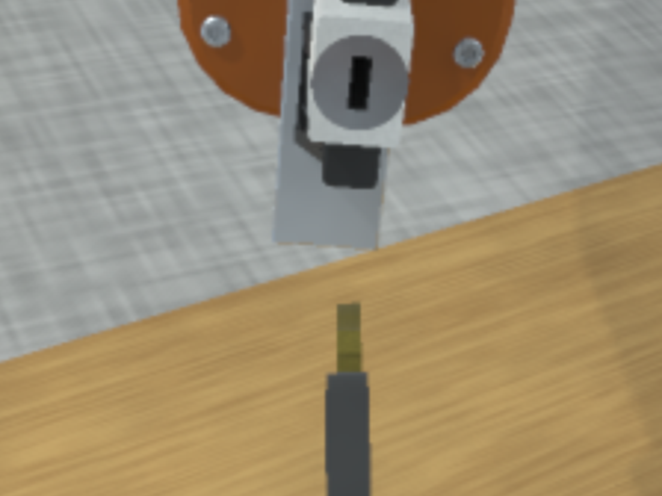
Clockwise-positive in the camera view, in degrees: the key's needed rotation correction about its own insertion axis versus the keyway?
7°
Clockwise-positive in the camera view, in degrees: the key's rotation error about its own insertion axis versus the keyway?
-7°
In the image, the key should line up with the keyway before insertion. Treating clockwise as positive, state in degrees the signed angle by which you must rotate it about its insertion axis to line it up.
+7°
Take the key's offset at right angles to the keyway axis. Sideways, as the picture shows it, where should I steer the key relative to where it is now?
Further right
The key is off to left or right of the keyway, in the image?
Left
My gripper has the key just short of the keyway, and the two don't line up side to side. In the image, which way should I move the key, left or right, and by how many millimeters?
Right, 2.4 mm
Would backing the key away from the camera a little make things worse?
No
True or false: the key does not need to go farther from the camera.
False
